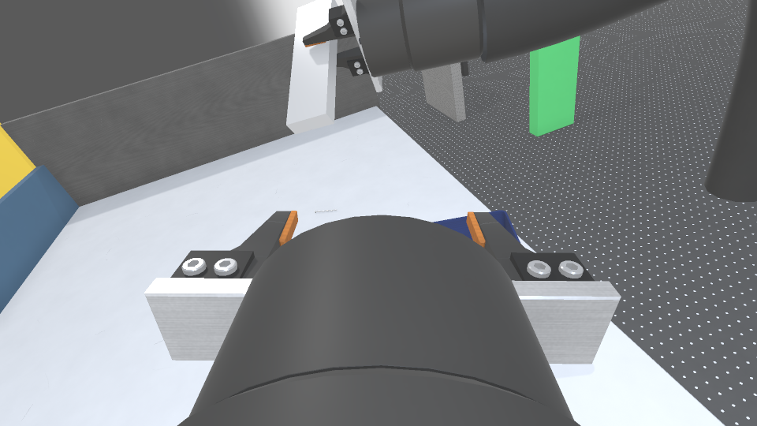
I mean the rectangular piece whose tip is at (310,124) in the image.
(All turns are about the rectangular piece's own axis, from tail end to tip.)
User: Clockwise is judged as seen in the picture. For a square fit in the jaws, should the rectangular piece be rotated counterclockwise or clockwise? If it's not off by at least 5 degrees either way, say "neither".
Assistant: Clockwise
